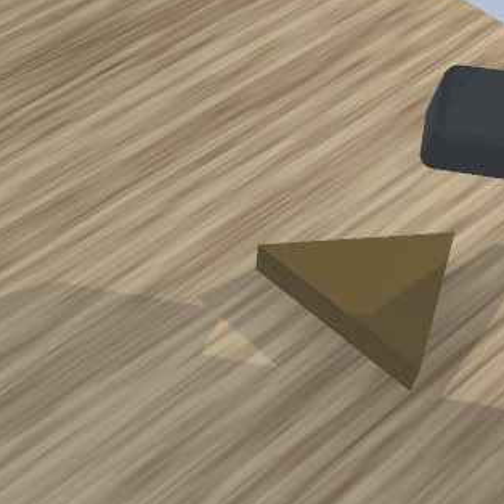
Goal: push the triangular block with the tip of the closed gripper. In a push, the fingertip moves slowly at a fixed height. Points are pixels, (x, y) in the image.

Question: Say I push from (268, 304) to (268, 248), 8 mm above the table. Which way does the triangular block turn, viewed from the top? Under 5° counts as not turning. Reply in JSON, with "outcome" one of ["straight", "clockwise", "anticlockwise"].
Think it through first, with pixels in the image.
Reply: In the image, it goes mostly up.
The center of mass is at (372, 291).
The push's line passes left of the center of mass.
Pushing up, left of the center of mass, turns it clockwise.
Answer: {"outcome": "clockwise"}
